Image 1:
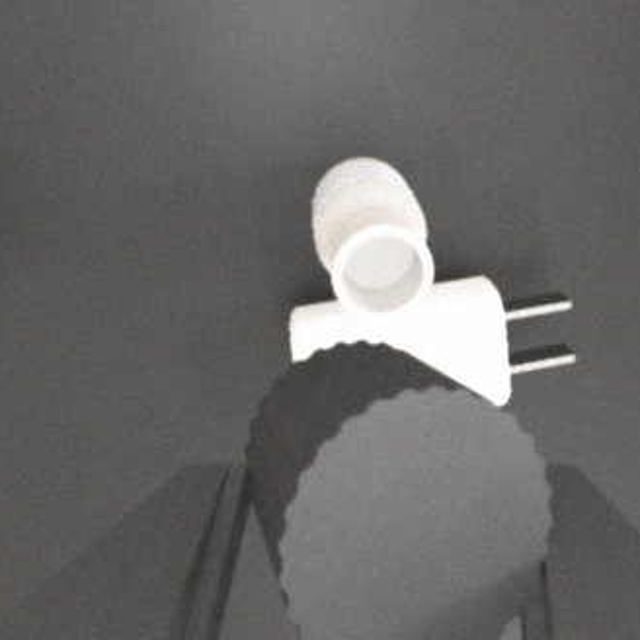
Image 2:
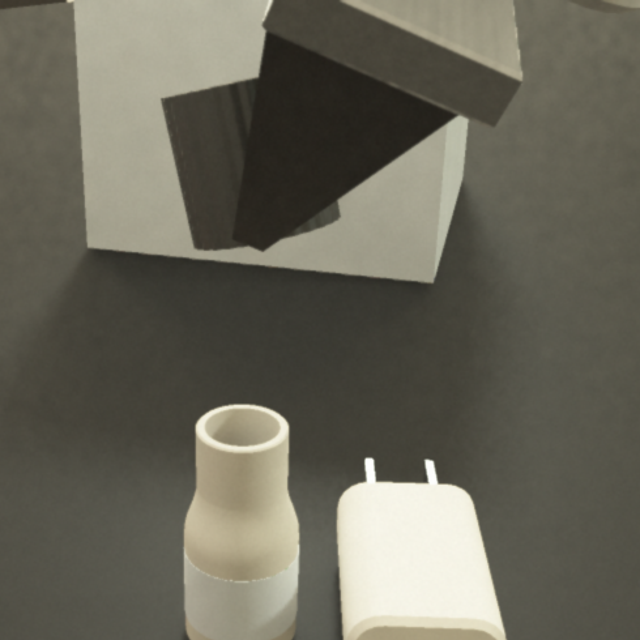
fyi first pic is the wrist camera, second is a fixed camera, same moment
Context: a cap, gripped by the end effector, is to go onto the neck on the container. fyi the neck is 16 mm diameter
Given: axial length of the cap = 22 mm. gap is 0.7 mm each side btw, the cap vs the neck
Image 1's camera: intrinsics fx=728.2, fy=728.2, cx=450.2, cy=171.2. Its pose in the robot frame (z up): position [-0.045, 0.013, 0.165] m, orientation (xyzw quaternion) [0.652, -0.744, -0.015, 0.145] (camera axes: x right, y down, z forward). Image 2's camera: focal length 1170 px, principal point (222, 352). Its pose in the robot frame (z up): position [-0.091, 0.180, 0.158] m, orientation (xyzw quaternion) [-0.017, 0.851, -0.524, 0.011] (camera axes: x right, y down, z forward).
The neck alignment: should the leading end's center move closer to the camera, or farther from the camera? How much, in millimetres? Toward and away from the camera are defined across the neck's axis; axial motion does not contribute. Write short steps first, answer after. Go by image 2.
Image 2: leading end at (266, 231), neck at (242, 426)
Image 1: leading end at (353, 445), neck at (383, 274)
Let g be the gap along the axis, d the offset away from image 2's camera, and s the offset to the right in image 2
s ≈ 3.5 mm
In image 2 it looks 29.2 mm out along the axis: 0.86 g + 0.51 d - 0.01 s = 29.2
In image 1 it looks -8.3 mm across the axis (right is positive): 0.99 d - 0.14 s = -8.3
Solving: g = 38.7 mm, d = -7.9 mm
Final answer: farther, 7.9 mm
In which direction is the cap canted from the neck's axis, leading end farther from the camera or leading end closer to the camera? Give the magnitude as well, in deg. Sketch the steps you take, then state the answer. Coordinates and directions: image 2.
If it were straight, the cap would be seen about 69° from end-on
It's seen about 82° from end-on
Its tail end leans 82 - 69 = 13° farther from the camera, so its leading end points closer to the camera
Final answer: closer, 13°
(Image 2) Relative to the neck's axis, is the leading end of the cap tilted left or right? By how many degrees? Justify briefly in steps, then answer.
Leading end at (266, 231)
20 mm back along its center line: (239, 98)
If it were straight, that would be at (269, 99)
The difference has a component of 30.3 px left
At about 6.93 px/mm, that's 30.3 / 6.93 = 4.4 mm
Its tail end leans asin(4.4 / 20) = 13° that way, so its leading end points right
Final answer: right, 13°
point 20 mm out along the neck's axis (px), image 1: (399, 327)
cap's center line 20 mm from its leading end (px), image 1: (415, 520)
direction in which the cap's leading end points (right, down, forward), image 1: [-0.37, 0.05, 0.93]
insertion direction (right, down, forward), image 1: [-0.20, -0.21, 0.96]
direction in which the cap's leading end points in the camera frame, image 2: [0.21, 0.95, 0.23]
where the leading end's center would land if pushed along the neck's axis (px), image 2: (263, 451)
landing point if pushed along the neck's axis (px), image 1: (336, 305)
